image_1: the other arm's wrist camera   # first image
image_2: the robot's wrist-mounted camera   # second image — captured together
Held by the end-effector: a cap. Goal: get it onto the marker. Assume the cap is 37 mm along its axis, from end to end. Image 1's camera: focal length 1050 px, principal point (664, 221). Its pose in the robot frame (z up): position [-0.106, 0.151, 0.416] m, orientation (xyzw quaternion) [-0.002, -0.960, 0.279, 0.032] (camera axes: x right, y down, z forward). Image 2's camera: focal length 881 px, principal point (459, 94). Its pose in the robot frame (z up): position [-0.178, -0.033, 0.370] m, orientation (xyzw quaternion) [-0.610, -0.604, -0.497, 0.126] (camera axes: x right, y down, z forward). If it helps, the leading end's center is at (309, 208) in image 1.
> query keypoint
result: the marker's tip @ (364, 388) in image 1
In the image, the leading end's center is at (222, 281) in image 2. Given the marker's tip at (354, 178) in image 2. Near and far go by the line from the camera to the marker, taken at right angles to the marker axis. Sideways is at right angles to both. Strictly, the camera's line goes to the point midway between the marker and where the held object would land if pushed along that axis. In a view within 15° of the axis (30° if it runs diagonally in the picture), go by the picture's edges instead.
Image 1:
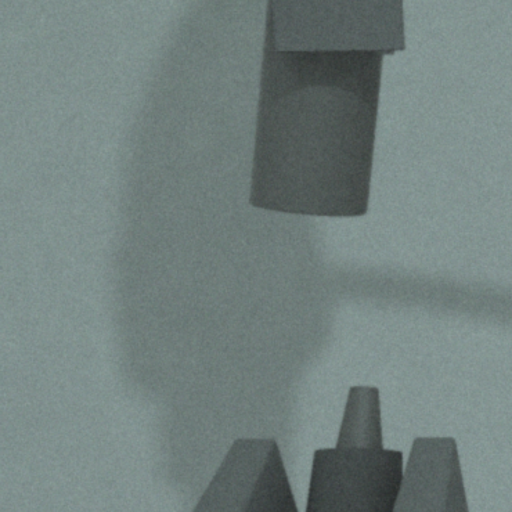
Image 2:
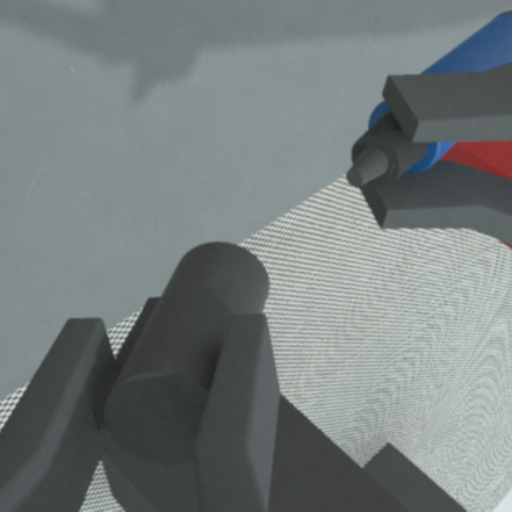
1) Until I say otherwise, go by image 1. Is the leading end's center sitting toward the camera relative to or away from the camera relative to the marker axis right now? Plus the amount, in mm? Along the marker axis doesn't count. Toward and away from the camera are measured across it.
12 mm away
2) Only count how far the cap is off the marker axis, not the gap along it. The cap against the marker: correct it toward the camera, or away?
toward the camera
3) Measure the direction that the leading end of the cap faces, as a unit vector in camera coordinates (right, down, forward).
[-0.12, 0.99, 0.09]
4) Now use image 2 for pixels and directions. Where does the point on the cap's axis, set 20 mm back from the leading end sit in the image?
(194, 348)
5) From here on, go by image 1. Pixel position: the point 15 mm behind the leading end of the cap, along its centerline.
(317, 115)
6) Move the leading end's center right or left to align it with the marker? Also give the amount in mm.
10 mm right
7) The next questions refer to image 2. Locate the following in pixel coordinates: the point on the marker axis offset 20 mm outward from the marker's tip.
(302, 222)
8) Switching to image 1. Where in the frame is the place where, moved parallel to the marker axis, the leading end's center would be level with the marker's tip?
(289, 397)
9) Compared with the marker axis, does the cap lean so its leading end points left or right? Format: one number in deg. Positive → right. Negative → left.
0
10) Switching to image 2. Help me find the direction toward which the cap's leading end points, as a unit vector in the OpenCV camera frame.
[-0.01, -0.37, 0.93]
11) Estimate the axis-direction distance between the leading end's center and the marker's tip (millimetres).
30
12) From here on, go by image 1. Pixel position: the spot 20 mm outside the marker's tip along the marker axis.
(375, 254)
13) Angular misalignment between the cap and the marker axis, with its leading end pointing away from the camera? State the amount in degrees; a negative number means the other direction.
24
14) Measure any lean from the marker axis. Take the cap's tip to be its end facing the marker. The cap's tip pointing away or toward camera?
away
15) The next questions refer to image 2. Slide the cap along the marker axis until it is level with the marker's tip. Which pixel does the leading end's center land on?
(308, 209)
